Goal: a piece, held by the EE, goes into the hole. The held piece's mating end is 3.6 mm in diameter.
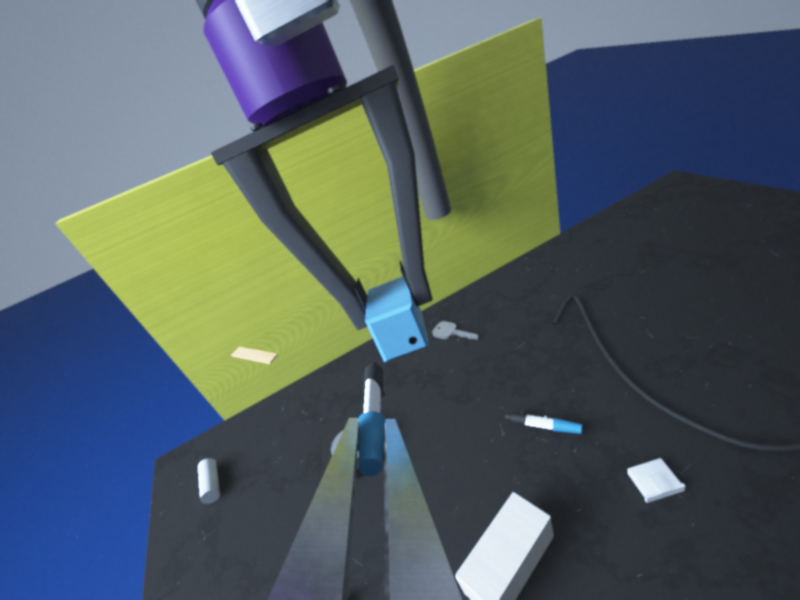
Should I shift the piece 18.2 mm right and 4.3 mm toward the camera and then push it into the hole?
Yes. It's already straight, so go ahead.

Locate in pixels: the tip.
(374, 365)

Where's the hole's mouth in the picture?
(412, 340)

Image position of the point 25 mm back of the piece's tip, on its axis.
(372, 399)

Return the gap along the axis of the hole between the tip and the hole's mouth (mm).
13.1

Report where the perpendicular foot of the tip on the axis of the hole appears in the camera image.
(415, 354)

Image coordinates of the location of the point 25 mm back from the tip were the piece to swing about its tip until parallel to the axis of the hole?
(373, 399)

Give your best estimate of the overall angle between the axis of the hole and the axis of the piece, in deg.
0
